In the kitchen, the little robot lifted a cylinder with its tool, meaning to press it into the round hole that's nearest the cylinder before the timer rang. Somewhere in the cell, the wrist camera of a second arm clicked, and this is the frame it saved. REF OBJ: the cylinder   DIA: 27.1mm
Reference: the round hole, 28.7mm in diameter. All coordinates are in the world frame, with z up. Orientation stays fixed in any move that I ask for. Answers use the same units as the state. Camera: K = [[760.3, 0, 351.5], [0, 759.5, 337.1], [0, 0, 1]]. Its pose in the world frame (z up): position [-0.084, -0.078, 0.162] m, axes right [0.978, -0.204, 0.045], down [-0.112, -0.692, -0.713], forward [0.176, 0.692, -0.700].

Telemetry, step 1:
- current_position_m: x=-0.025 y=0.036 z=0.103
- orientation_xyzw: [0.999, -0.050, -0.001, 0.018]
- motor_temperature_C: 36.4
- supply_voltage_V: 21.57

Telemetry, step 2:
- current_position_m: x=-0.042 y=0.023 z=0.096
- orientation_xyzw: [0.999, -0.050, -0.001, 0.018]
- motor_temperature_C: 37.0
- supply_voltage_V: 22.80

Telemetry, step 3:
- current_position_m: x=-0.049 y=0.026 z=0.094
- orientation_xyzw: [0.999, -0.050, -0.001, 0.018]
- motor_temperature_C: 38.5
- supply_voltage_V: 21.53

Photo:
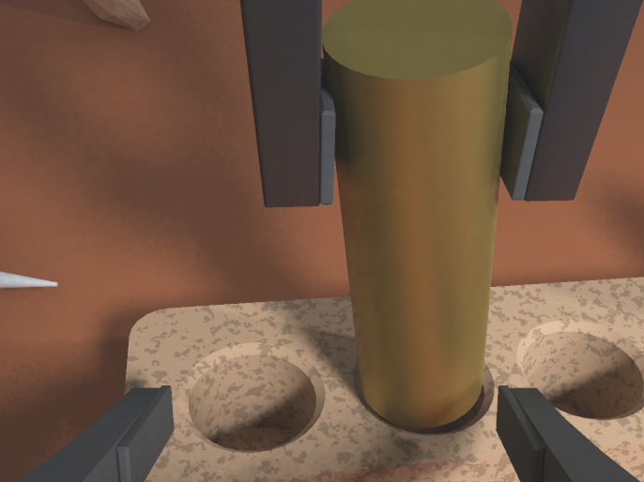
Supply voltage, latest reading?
21.53 V
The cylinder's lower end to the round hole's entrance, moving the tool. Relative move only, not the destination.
x=0.002 y=0.004 z=-0.005
